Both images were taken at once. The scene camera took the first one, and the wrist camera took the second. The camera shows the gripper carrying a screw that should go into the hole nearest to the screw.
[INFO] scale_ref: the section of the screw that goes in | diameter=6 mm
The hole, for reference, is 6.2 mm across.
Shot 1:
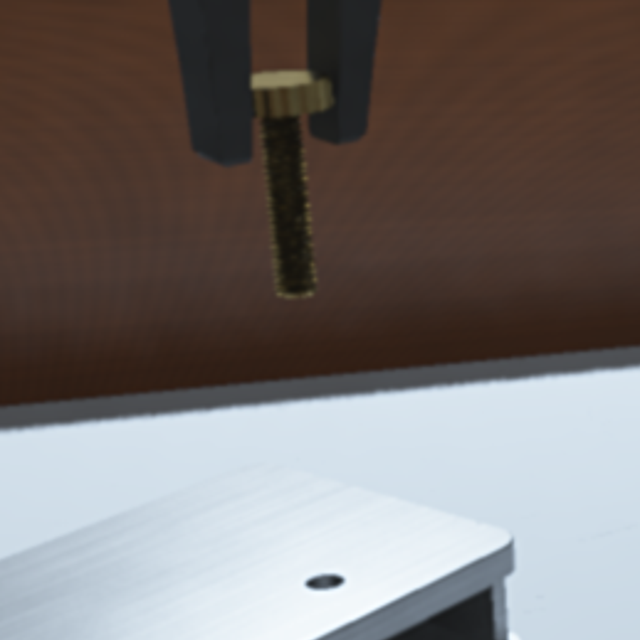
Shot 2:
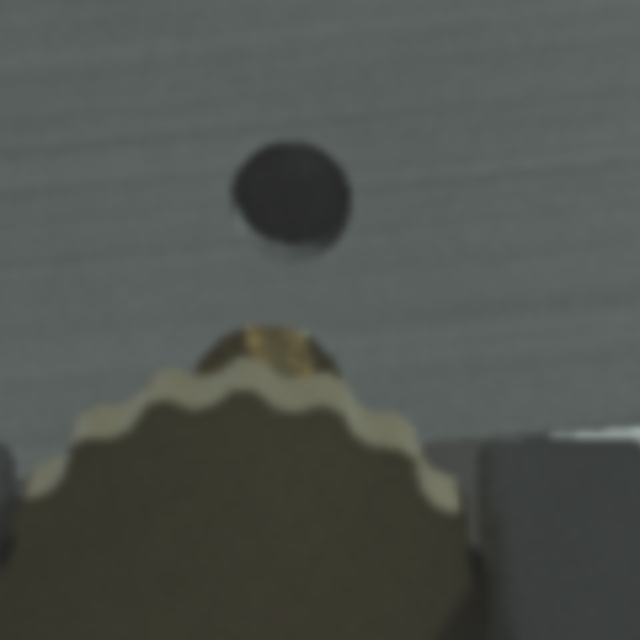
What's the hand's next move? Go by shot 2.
It's lined up and straight, so push it straight in.
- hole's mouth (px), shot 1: (325, 582)
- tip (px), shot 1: (296, 292)
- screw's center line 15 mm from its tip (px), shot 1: (286, 186)
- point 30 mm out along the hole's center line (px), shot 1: (306, 389)
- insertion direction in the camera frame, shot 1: [0.05, 0.94, 0.33]
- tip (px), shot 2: (267, 400)
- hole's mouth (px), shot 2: (290, 201)
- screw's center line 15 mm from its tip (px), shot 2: (254, 506)
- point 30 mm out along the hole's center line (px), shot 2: (277, 321)
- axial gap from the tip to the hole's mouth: 44 mm
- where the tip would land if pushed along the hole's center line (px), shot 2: (289, 201)
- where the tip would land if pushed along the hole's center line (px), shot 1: (324, 582)
